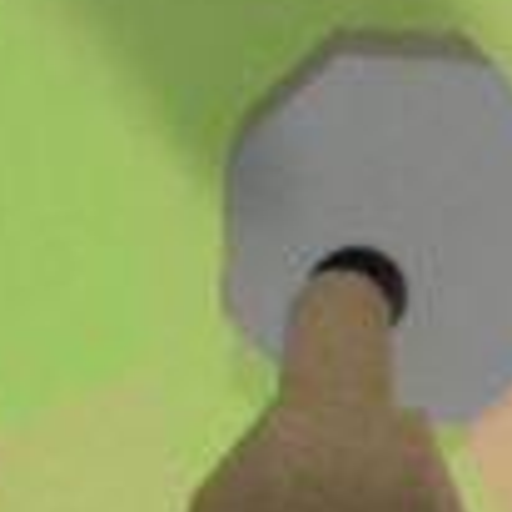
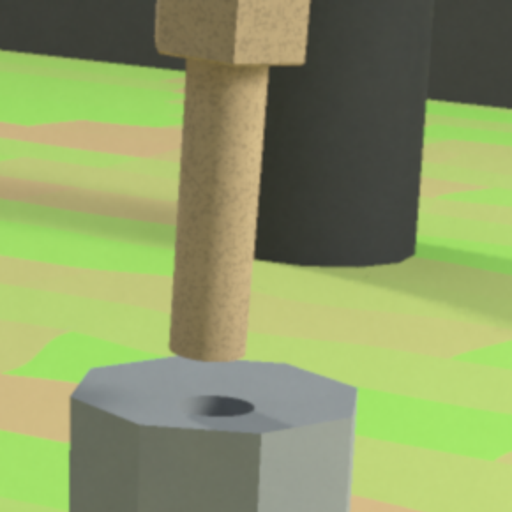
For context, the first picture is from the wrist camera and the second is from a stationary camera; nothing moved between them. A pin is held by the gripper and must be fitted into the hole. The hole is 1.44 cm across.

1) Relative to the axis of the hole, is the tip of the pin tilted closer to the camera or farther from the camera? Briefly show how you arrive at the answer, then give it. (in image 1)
If it were straight, the pin would be seen about 17° from end-on
It's seen about 21° from end-on
Its tail end leans 21 - 17 = 4° farther from the camera, so its tip points closer to the camera
=> closer
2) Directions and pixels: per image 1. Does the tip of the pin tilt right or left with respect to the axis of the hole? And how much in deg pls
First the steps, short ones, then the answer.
Tip at [338, 320]
30 mm back along its center line: [336, 416]
If it were straight, that would be at [340, 399]
The difference has a component of 5.2 px left
At about 8.96 px/mm, that's 5.2 / 8.96 = 0.6 mm
Its tail end leans asin(0.6 / 30) = 1° that way, so its tip points right
=> right, 1°
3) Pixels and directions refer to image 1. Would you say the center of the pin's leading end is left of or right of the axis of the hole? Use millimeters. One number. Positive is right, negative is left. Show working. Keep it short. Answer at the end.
Tip at [338, 320], hole at [356, 296]
Gap along the axis ≈ 10.7 mm
Pushed straight in, it lands at [338, 297]
Its miss has a component of 18.4 px left
Scale that way ≈ 7.16 px/mm
Offset = 18.4 / 7.16 = 2.6 mm
=> -2.6
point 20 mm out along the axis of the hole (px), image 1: [359, 340]
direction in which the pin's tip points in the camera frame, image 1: [0.02, -0.37, 0.93]
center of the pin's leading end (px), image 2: [207, 350]
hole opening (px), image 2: [215, 405]
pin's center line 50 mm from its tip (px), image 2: [227, 63]
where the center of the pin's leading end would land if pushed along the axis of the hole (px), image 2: [205, 408]
